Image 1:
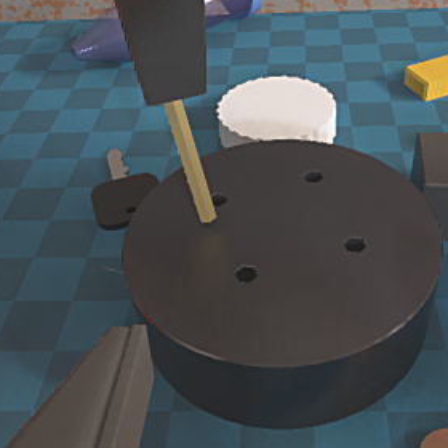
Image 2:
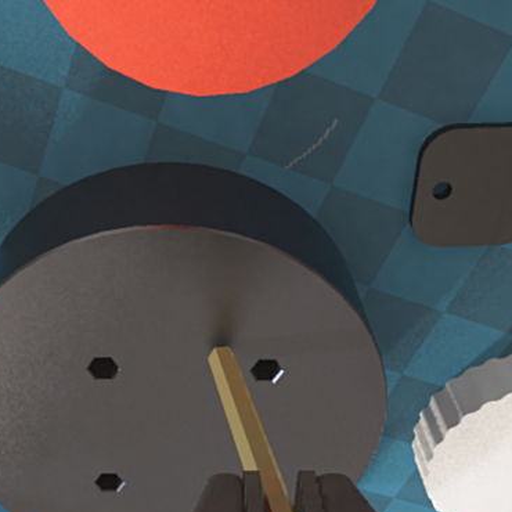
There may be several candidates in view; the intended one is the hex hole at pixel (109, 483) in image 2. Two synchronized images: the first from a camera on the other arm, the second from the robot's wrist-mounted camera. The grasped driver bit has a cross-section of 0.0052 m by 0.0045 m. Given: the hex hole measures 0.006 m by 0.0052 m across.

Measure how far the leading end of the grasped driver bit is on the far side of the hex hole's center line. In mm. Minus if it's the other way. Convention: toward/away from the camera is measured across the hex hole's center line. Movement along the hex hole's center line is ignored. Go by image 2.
-35.8
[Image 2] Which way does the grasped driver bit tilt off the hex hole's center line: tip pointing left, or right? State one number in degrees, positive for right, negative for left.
-7
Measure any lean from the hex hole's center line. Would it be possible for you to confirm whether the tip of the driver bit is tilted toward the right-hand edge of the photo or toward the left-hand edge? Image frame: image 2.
It is tilted toward the left-hand edge.
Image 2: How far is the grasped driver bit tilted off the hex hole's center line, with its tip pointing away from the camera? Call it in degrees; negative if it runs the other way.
6
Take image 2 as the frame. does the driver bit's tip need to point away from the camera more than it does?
no
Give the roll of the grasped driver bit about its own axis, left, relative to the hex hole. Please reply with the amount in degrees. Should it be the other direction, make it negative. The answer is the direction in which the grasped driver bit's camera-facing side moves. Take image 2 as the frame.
1
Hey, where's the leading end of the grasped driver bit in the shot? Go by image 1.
[208, 217]
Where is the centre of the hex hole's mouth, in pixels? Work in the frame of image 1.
[354, 244]
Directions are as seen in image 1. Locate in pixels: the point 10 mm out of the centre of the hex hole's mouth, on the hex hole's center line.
[356, 217]
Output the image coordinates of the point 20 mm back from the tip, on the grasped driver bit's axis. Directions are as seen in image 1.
[189, 158]
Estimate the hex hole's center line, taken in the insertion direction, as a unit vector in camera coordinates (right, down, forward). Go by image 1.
[0.05, 0.73, 0.68]
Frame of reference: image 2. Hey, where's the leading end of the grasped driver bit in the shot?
[221, 356]
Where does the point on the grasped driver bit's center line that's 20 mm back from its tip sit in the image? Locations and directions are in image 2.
[242, 417]
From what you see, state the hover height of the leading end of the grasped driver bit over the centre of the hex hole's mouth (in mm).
1.9
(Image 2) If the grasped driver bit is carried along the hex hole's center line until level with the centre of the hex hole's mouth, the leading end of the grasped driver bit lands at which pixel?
[220, 350]
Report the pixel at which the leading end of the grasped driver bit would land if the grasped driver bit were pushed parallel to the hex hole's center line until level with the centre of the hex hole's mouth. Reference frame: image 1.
[209, 222]
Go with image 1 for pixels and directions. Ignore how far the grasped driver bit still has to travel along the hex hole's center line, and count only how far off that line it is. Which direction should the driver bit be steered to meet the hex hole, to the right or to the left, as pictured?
It should be steered to the right.
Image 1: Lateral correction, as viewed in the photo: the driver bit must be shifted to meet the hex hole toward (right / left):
Right
